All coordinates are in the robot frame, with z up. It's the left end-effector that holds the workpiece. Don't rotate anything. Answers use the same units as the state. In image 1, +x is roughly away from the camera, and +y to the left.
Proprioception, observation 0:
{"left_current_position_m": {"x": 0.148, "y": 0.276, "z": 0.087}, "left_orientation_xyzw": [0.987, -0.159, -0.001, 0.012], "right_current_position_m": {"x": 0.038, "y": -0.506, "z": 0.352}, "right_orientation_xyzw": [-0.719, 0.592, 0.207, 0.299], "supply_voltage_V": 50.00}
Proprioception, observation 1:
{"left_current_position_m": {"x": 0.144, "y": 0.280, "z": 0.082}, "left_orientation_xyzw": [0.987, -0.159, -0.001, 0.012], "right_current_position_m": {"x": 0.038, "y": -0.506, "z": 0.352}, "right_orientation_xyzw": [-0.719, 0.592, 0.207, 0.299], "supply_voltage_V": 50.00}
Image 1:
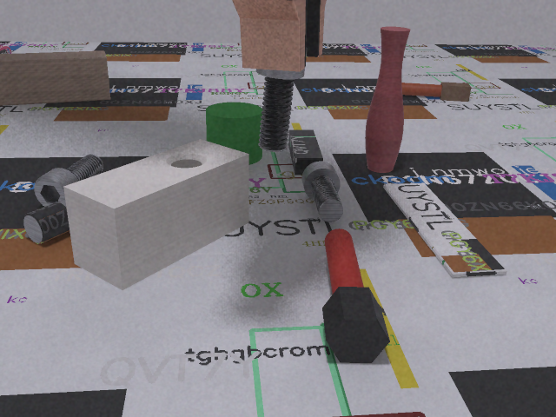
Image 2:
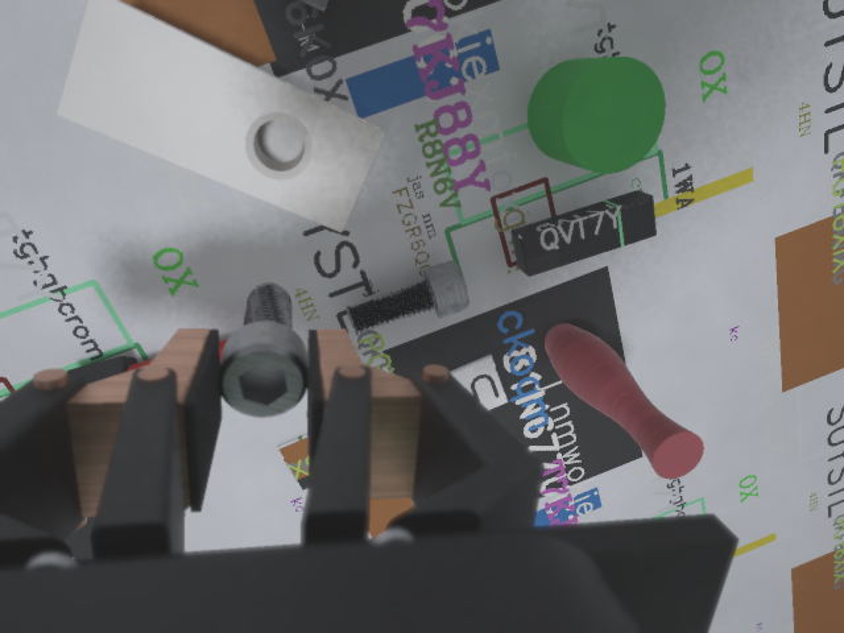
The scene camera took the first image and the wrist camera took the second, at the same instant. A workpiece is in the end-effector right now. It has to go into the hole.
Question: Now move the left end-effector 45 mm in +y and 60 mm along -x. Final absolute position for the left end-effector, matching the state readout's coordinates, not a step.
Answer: {"x": 0.084, "y": 0.325, "z": 0.082}
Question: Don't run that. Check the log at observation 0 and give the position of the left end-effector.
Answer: {"x": 0.148, "y": 0.276, "z": 0.087}
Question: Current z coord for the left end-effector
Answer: 0.082 m
